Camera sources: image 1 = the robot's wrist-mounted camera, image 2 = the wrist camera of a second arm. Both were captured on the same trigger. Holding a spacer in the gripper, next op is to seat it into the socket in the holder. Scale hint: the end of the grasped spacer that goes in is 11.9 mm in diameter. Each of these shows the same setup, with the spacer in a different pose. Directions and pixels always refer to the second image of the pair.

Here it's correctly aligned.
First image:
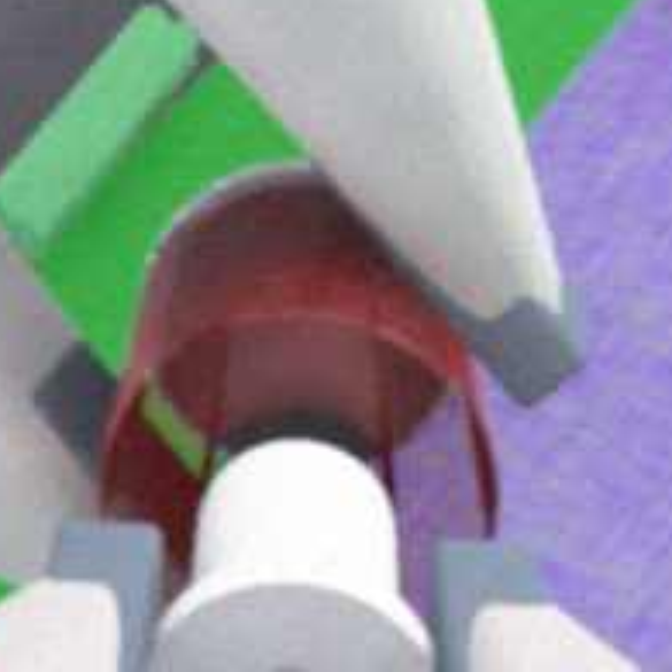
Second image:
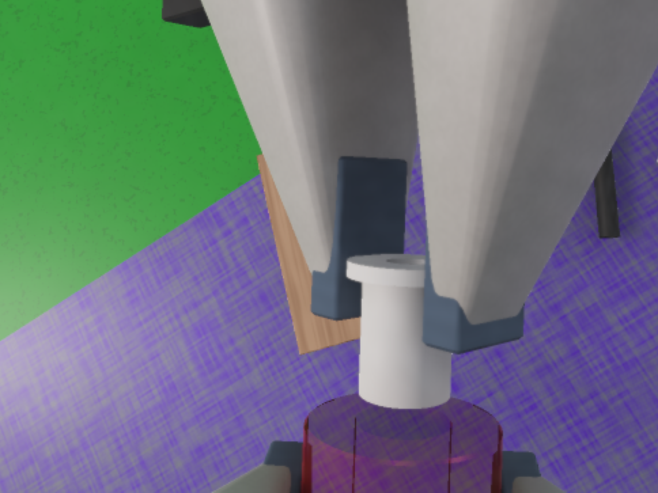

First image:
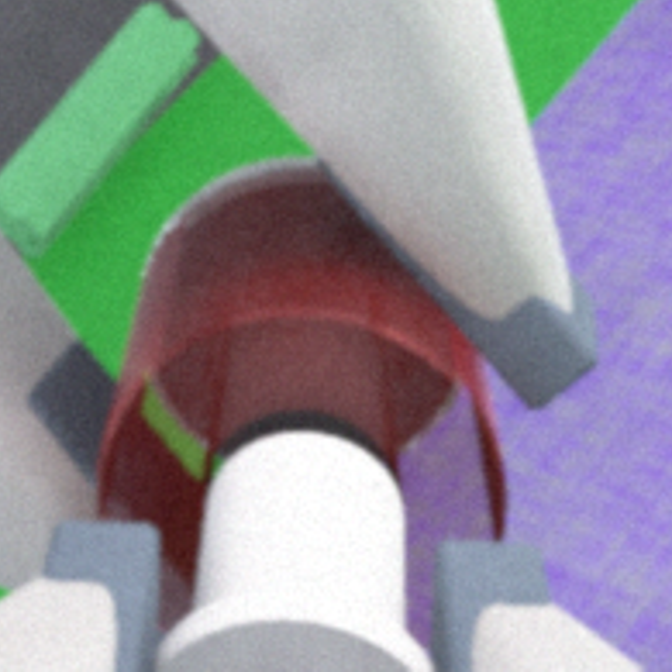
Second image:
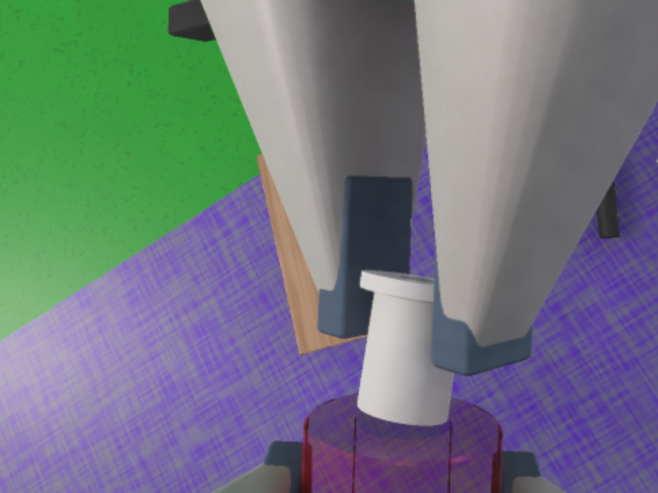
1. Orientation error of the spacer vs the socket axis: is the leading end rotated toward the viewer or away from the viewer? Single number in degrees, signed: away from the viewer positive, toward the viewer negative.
-5

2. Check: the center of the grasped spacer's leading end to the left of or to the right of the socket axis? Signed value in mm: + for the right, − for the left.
0

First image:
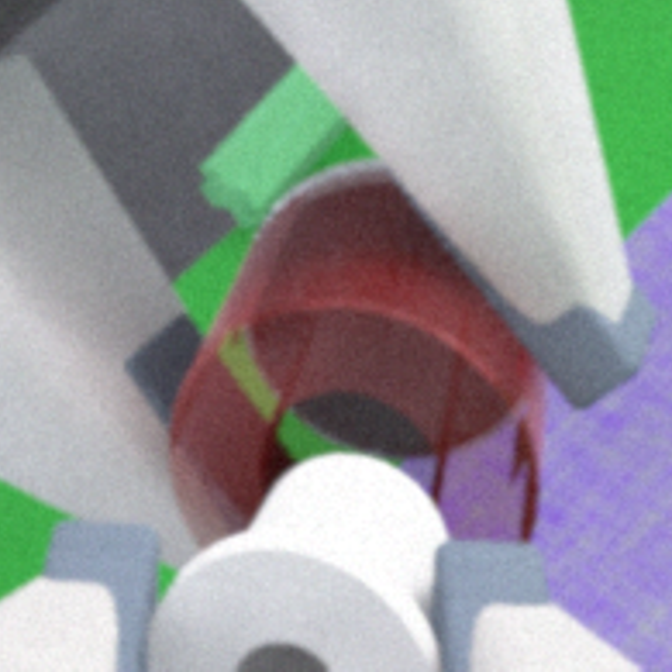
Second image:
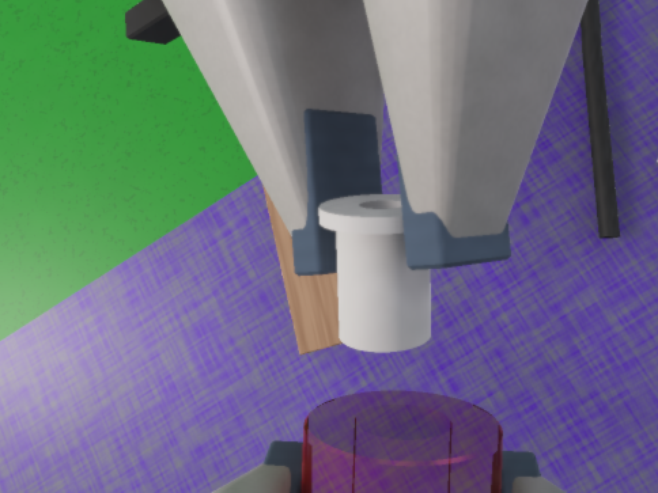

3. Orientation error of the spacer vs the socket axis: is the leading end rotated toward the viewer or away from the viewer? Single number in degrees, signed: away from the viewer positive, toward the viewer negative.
8

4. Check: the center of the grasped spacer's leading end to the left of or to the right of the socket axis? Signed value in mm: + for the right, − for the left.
-3

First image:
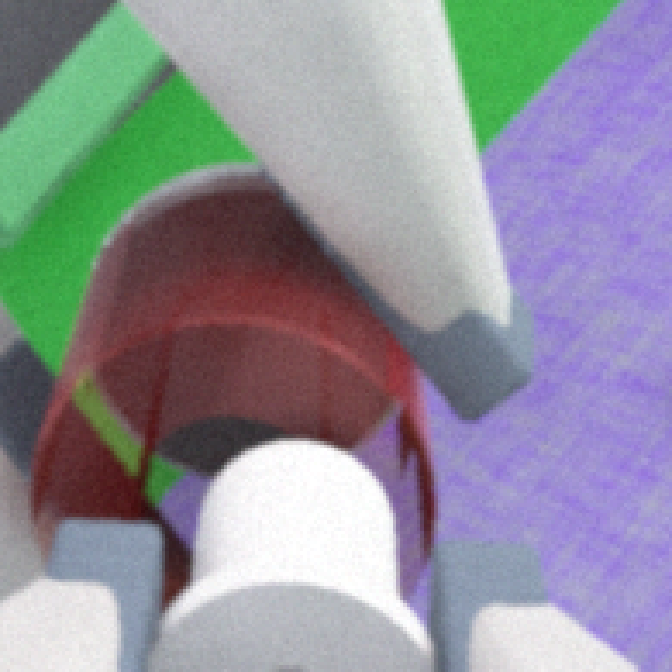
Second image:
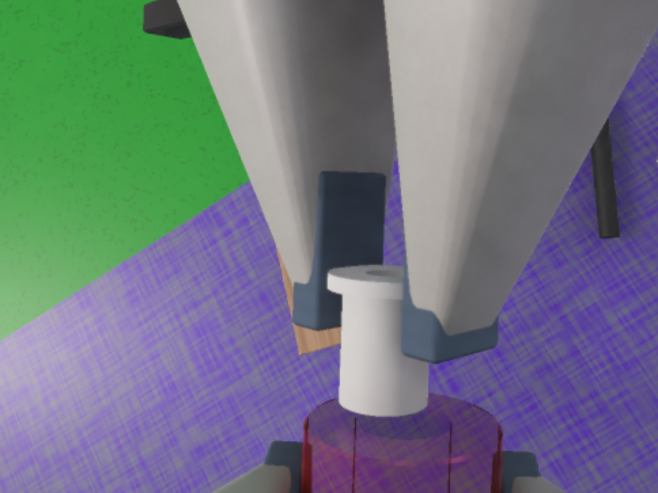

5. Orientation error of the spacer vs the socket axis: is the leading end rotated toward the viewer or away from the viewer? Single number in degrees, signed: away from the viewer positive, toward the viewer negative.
0

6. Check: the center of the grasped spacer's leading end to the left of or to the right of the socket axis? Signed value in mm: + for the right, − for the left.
-3

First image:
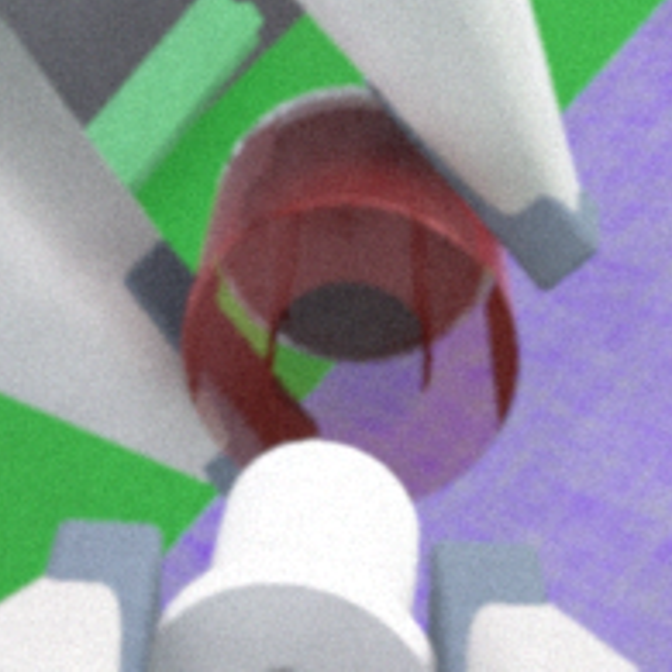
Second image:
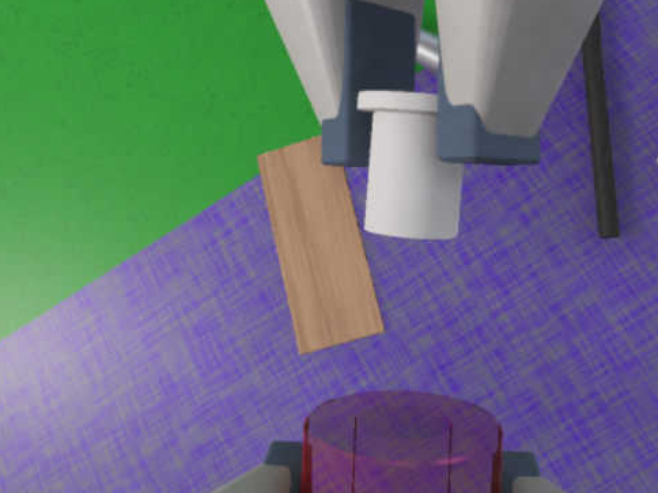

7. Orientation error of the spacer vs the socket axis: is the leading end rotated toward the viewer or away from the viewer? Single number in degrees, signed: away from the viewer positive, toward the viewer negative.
2

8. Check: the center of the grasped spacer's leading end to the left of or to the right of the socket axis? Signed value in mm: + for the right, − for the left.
0

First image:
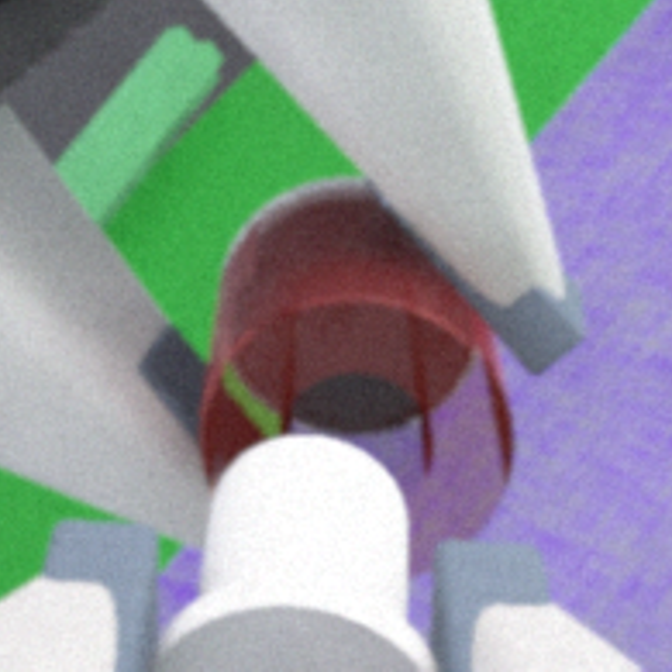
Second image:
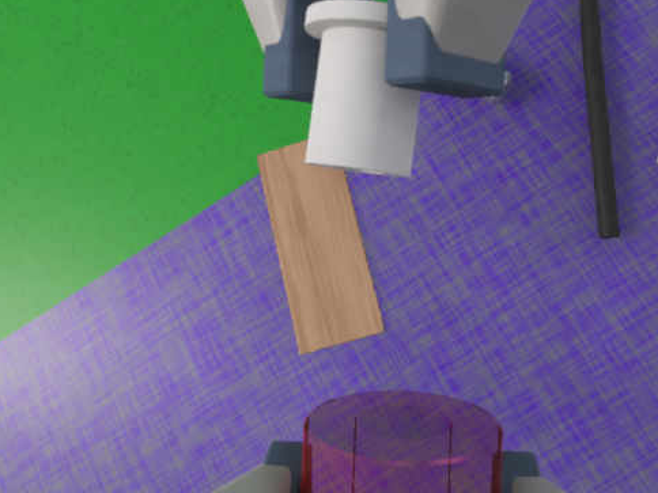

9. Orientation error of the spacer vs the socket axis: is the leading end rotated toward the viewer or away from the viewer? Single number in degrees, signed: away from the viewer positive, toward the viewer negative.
-2

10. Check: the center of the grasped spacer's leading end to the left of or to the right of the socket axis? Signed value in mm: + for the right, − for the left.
-7
